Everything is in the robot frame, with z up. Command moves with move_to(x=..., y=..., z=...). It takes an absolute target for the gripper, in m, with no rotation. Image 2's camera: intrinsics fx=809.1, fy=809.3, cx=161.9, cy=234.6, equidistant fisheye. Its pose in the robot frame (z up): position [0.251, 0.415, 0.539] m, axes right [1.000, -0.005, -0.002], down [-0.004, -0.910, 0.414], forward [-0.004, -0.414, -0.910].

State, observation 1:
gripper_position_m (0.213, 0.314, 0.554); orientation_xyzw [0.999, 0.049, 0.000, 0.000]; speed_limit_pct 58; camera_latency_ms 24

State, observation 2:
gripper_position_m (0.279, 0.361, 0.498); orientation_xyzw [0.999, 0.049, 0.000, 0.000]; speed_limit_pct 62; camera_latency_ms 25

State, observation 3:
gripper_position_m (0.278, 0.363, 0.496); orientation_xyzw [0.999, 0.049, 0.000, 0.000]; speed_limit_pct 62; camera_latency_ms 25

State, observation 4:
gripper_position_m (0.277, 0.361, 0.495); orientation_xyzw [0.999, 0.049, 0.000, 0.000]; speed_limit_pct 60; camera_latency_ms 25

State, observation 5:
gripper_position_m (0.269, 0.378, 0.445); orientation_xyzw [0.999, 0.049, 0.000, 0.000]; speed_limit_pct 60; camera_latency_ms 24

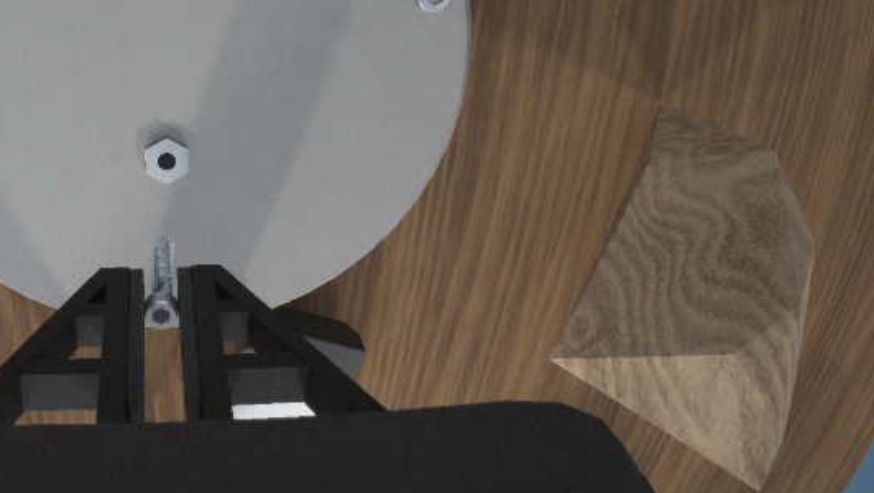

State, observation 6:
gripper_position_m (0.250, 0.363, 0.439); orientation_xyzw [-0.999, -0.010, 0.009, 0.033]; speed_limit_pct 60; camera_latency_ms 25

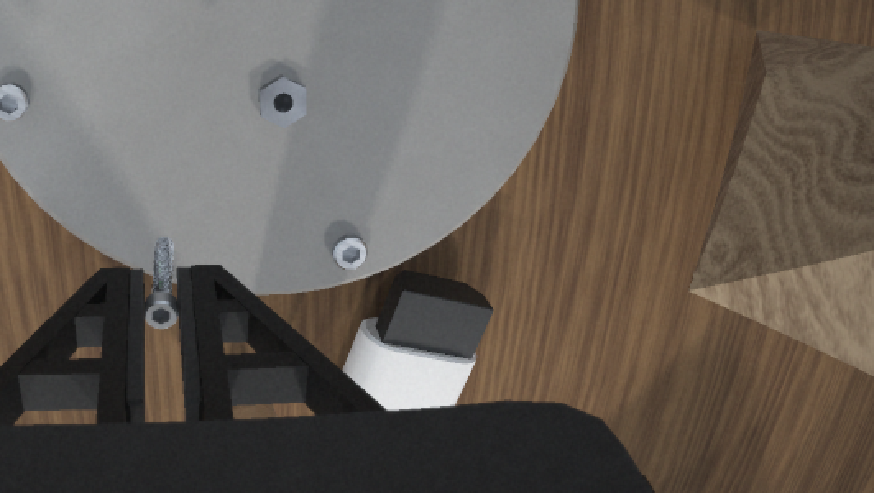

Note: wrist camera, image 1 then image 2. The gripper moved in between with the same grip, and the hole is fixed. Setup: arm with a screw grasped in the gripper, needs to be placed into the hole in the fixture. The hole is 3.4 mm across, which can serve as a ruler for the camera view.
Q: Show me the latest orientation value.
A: [-0.999, -0.010, 0.009, 0.033]
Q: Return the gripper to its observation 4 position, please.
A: move_to(x=0.277, y=0.361, z=0.495)
